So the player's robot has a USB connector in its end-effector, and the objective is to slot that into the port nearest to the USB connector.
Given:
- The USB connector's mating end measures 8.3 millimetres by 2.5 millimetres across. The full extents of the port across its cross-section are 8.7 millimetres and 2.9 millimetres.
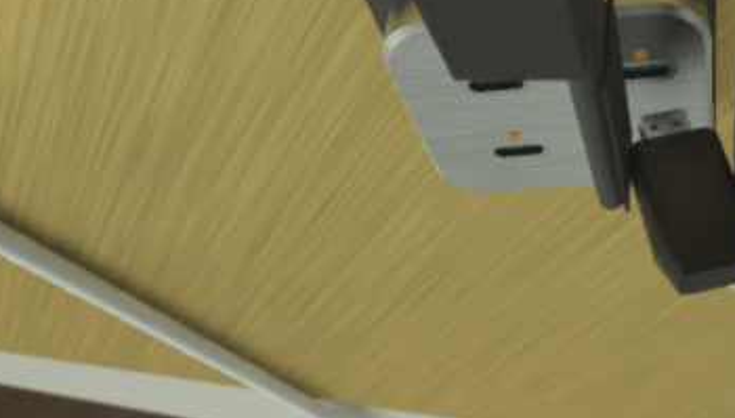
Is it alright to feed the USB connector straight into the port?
No. Swing the USB connector's tail end 10.1° left and 4.0° farther from the camera, pivoting on its tip. Move the USB connector 2 mm left and 6 mm closer to the camera. Then guide it straight in.
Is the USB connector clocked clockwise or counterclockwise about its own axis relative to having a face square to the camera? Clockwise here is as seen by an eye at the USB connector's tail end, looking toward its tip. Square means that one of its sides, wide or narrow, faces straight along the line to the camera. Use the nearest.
clockwise
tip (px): (661, 116)
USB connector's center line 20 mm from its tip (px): (693, 211)
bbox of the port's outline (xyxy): [615, 64, 670, 79]
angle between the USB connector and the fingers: 76.3°
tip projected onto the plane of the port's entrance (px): (659, 96)
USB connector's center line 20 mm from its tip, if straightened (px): (669, 220)
